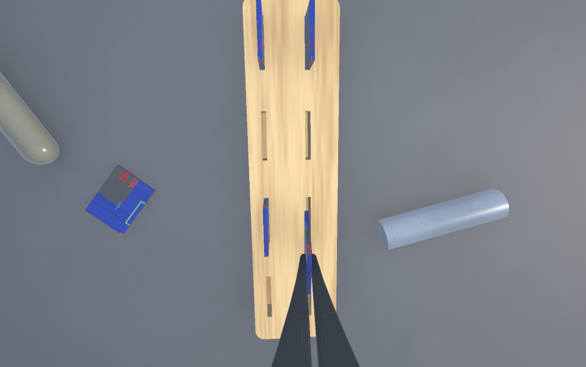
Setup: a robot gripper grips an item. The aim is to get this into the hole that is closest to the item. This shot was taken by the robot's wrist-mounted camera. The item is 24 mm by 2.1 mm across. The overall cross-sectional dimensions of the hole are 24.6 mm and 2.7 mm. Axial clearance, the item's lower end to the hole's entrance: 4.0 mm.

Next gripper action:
Swing the item's tail end 9 deg to the right and 17 deg toward the viewer, pivoting on its leading end. Shift the item 2.9 mm to the right and 3.6 mm toward the viewer. Then guide it straight in.
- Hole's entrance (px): (308, 219)
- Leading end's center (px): (306, 229)
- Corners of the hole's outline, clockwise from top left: (305, 196), (310, 196), (310, 240), (306, 241)
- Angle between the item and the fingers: 0 deg
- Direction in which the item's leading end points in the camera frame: [0.00, -0.48, 0.88]
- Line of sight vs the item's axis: 38 deg
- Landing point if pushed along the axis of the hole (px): (305, 227)
